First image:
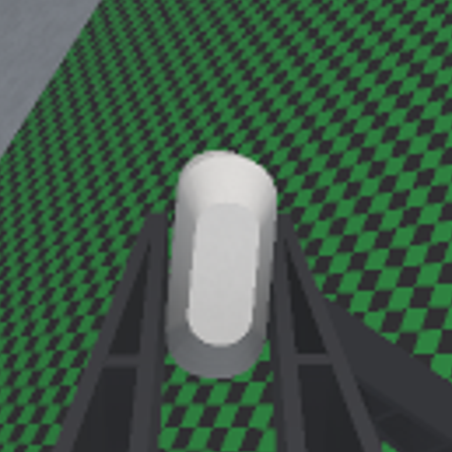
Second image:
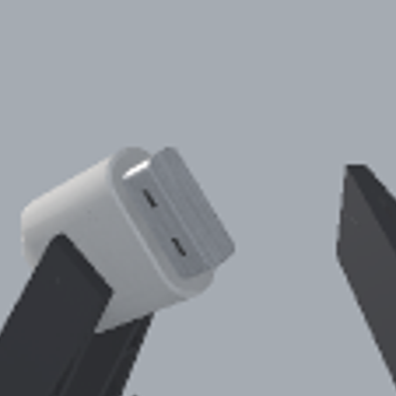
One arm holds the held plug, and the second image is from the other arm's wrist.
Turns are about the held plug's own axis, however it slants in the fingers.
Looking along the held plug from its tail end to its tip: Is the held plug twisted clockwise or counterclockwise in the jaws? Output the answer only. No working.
clockwise
